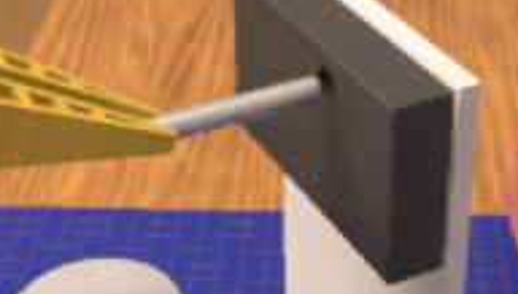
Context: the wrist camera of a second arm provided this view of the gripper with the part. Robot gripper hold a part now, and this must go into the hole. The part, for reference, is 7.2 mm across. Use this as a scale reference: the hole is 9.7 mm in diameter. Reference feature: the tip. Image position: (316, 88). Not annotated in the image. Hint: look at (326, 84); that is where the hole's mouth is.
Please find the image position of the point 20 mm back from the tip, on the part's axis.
(248, 106)

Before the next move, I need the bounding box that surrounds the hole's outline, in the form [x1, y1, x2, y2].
[317, 66, 334, 101]

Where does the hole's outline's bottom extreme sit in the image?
(330, 101)

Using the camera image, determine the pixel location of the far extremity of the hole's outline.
(318, 86)

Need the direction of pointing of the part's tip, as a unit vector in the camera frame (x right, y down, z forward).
[0.89, -0.25, 0.38]

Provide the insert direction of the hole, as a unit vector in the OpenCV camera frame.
[0.89, -0.25, 0.39]

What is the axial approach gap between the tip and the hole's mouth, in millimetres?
2.9

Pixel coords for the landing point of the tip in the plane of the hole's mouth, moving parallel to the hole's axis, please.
(326, 86)

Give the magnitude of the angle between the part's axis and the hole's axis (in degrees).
0.2
